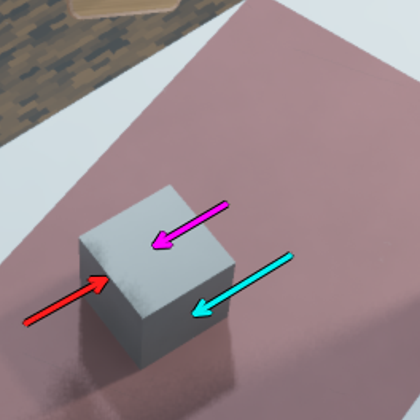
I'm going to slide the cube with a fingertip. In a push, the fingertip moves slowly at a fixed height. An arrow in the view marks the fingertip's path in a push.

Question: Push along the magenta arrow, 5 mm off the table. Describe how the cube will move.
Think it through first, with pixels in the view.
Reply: The push goes from [225, 204] to [155, 245].
In the view, it goes mostly left.
The center of mass is at [155, 277]. Projected to the push's height, it's at [154, 300].
The push's line passes above the center of mass.
Pushing left, above the center of mass, turns it counterclockwise.
Answer: It slides, and turns counterclockwise by about 5° (seen from above).
